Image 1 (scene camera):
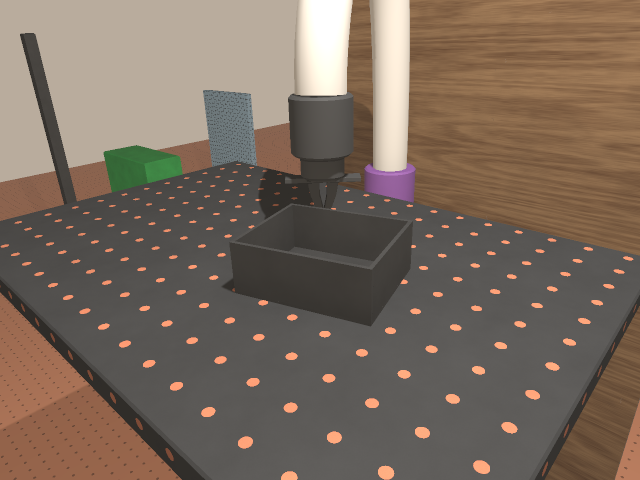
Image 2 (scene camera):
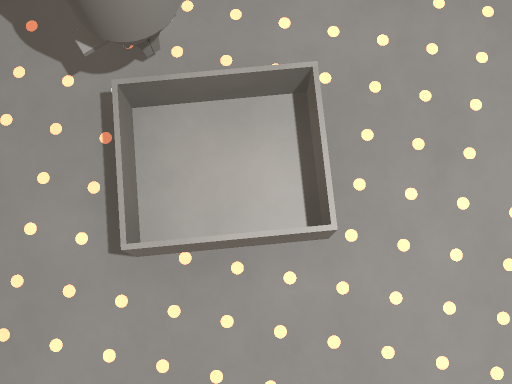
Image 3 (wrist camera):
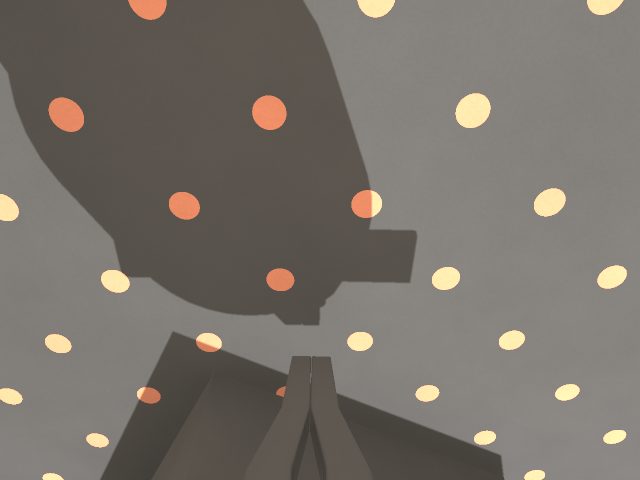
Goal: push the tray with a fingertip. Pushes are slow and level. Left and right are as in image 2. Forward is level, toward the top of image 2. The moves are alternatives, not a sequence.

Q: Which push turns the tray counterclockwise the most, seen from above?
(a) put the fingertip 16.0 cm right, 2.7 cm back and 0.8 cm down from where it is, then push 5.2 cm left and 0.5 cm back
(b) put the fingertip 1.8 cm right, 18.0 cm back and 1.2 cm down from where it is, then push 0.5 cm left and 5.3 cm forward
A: (a)
